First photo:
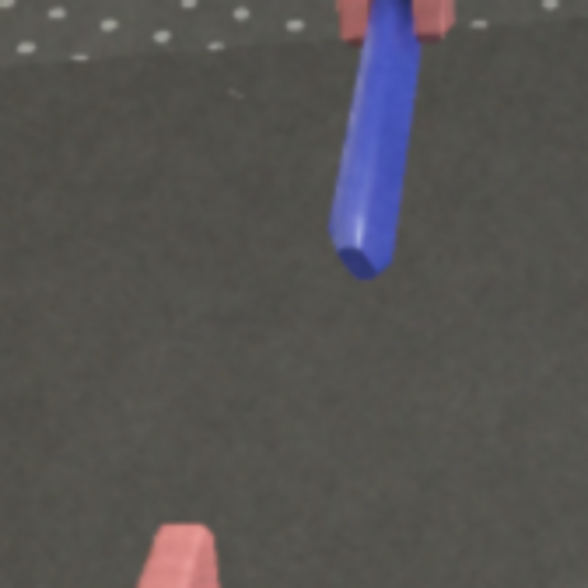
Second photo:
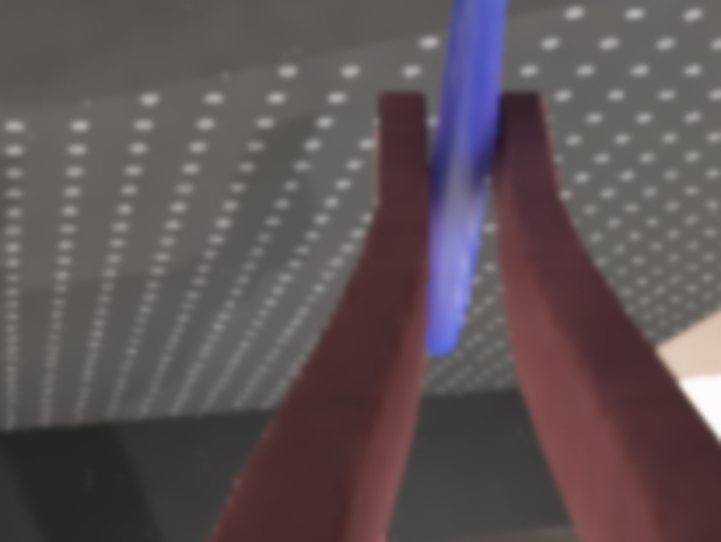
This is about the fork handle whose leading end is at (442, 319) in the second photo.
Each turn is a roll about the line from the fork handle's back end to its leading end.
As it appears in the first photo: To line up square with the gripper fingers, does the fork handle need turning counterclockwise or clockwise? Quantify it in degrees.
18° clockwise
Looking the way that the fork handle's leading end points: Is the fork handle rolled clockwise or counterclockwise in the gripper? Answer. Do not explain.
clockwise
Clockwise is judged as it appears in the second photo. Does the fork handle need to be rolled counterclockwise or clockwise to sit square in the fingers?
counterclockwise
